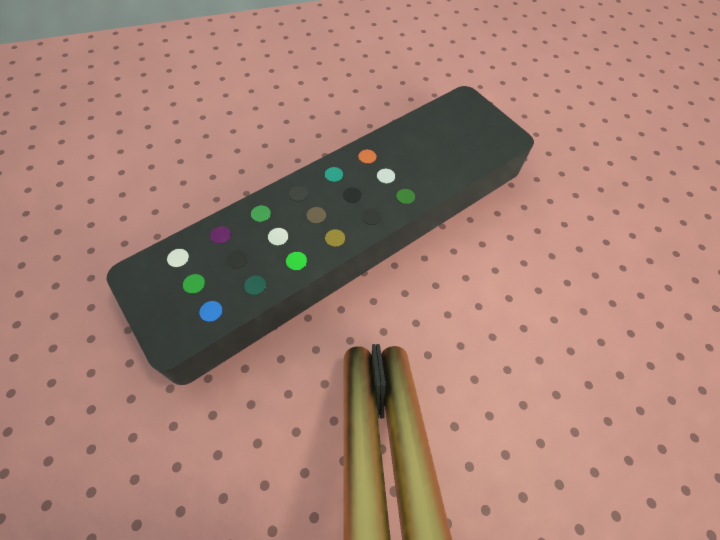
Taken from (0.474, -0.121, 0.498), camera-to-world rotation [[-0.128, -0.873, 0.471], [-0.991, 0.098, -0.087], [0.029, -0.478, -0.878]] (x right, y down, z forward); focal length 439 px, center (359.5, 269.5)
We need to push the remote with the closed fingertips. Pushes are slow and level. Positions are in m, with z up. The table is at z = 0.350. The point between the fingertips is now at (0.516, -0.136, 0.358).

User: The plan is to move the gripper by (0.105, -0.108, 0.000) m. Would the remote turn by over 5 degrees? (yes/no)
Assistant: no

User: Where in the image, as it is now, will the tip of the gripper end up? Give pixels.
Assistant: (573, 112)

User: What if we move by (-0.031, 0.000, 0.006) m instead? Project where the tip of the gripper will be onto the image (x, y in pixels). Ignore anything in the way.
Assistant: (392, 458)

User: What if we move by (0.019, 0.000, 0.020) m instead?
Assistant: (369, 280)

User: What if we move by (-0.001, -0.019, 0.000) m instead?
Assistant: (432, 355)
